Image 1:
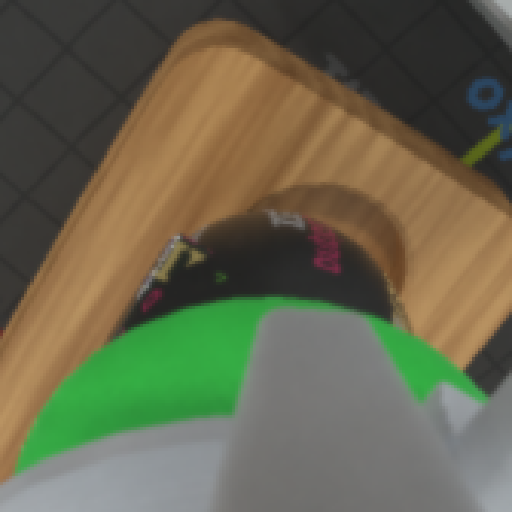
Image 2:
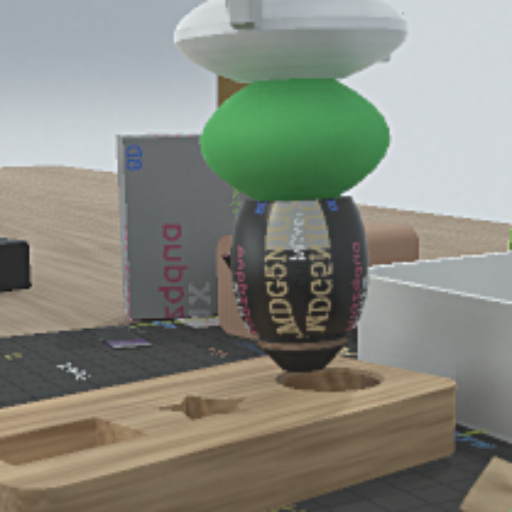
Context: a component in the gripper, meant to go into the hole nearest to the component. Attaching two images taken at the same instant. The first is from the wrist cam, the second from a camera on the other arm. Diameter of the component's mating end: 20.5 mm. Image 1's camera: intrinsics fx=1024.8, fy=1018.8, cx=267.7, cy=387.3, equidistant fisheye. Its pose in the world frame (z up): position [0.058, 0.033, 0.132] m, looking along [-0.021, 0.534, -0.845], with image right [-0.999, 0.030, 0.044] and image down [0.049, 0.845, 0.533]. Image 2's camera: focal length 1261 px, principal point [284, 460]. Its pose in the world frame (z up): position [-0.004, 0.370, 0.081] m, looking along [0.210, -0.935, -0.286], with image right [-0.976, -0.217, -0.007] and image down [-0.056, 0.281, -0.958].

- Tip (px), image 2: [303, 368]
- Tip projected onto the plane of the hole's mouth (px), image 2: [303, 377]
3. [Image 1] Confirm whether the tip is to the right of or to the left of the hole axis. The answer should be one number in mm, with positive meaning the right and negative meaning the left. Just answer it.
-6.1
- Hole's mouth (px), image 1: [316, 275]
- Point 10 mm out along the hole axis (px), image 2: [329, 336]
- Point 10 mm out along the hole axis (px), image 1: [324, 312]
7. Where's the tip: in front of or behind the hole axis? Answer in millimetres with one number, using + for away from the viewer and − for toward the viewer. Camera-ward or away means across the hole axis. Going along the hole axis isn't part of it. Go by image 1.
-1.4
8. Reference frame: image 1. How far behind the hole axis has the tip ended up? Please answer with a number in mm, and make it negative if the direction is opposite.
-1.4
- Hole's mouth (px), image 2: [329, 378]
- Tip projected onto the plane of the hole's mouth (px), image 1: [267, 272]
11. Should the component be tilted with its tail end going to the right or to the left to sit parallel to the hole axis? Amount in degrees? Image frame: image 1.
Right, 2.2 degrees
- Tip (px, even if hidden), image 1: [268, 280]
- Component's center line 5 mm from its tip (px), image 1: [268, 297]
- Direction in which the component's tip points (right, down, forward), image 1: [0.00, -0.51, 0.86]
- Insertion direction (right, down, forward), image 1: [-0.04, -0.53, 0.85]
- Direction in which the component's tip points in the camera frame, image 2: [0.04, 0.97, 0.25]
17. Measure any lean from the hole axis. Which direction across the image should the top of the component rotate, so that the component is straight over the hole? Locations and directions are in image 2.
Right
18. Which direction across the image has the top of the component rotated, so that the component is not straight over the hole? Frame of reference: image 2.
Left
